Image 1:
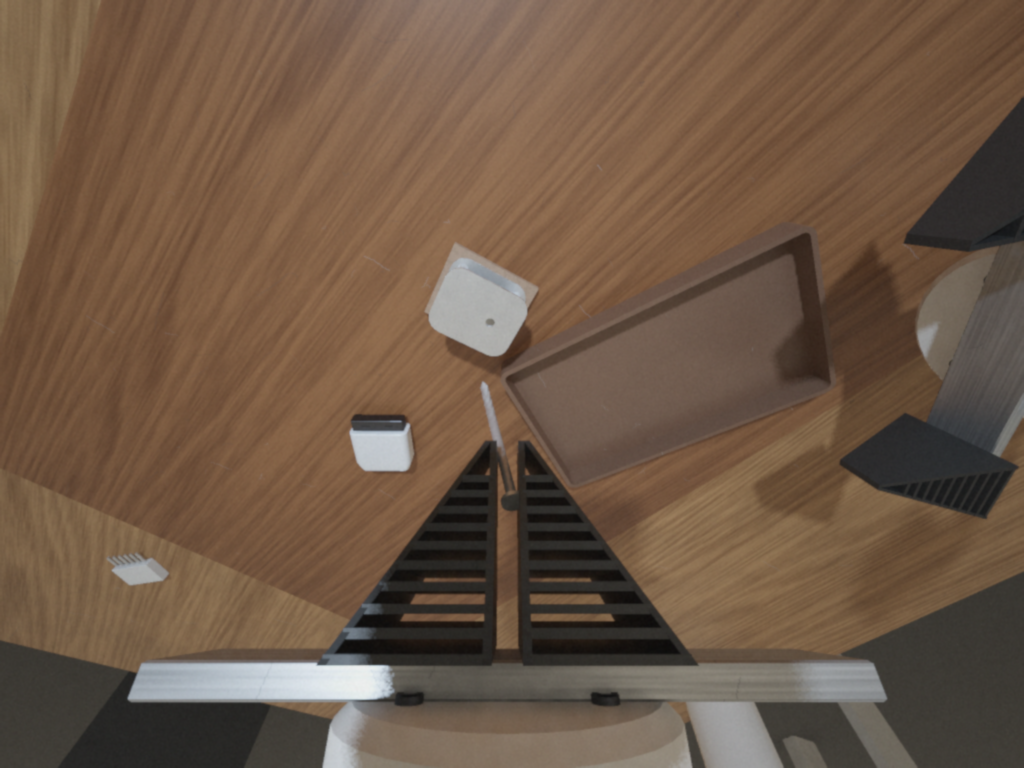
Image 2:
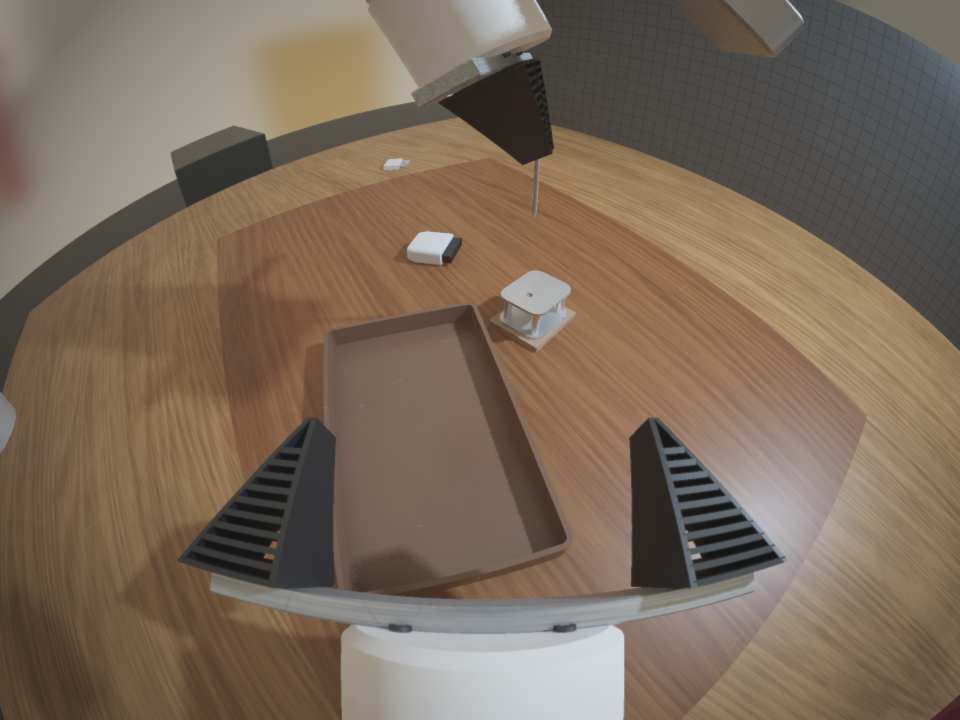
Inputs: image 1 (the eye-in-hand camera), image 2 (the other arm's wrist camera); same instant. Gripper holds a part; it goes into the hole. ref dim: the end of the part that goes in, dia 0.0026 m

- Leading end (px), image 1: (482, 382)
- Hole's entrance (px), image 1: (490, 322)
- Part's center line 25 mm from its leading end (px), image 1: (493, 424)
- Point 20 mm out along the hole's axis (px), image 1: (488, 340)
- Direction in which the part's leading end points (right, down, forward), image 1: [-0.18, -0.50, 0.84]
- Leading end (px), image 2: (533, 218)
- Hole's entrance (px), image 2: (529, 294)
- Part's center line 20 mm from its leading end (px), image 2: (535, 186)
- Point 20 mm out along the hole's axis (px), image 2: (532, 267)
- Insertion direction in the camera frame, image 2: [-0.01, 0.67, 0.74]
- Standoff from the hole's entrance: 51 mm
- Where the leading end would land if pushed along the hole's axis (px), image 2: (526, 293)
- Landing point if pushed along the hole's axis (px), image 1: (489, 326)
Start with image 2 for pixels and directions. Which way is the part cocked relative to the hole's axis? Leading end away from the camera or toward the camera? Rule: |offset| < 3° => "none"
Away
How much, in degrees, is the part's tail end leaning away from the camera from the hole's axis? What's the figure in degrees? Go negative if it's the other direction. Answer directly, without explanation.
-10
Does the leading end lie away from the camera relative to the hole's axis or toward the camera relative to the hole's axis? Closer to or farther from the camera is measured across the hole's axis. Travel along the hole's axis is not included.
Away
